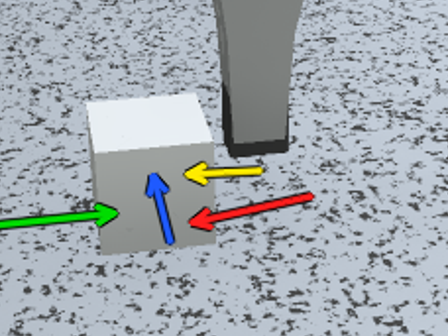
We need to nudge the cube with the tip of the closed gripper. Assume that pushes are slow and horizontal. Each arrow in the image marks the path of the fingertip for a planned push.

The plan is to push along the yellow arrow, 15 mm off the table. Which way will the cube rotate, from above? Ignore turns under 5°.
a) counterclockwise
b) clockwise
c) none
c
